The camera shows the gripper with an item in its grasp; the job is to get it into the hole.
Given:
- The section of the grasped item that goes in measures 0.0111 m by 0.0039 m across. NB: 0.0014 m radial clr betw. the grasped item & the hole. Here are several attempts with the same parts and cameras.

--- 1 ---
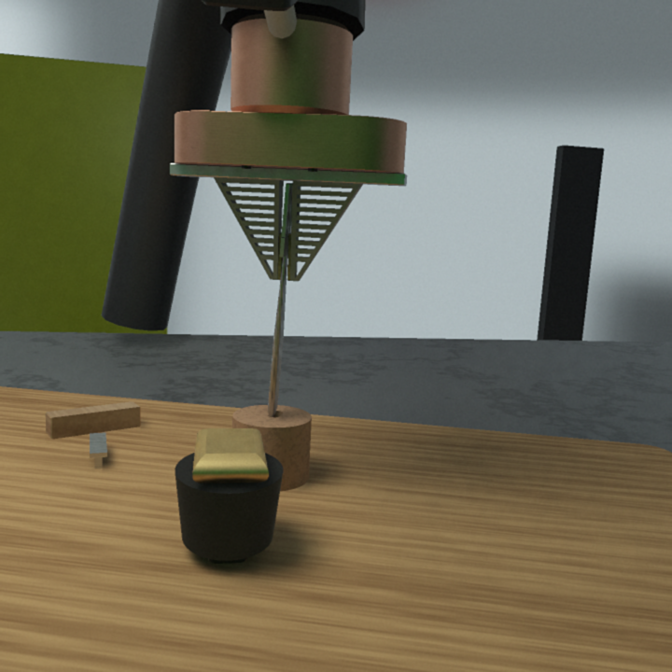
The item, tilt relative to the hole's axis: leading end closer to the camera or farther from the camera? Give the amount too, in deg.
5 degrees farther
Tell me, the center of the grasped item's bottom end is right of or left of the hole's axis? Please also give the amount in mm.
2.1 mm left
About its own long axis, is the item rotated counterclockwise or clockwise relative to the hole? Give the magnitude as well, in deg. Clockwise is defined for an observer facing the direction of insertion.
0 degrees
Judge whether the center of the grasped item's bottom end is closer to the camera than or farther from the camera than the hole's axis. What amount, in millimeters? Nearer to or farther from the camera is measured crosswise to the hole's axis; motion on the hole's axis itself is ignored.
4.1 mm closer
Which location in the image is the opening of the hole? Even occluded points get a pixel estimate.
(275, 414)

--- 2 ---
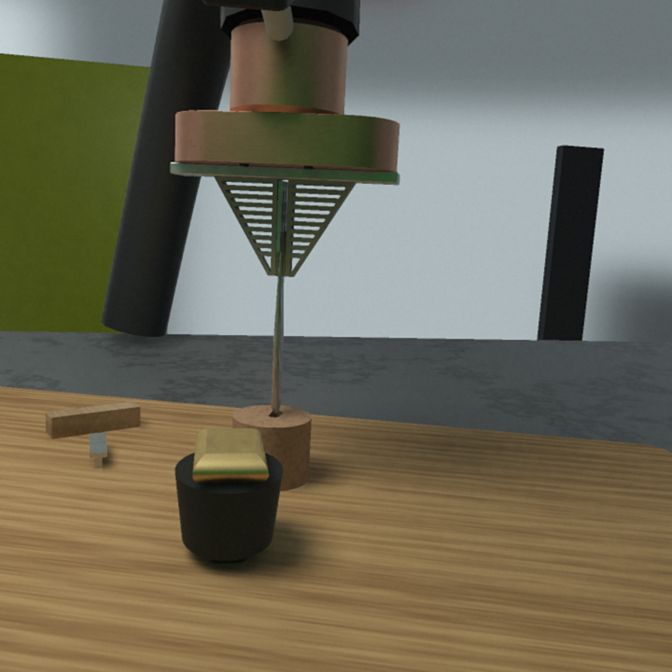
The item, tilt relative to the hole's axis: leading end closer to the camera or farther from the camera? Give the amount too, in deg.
0 degrees
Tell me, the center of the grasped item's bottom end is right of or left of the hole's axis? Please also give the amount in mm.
0.0 mm
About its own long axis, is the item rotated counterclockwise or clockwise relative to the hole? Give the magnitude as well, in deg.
0 degrees
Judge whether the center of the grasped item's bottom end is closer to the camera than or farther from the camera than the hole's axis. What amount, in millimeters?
0.0 mm
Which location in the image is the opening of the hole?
(275, 414)
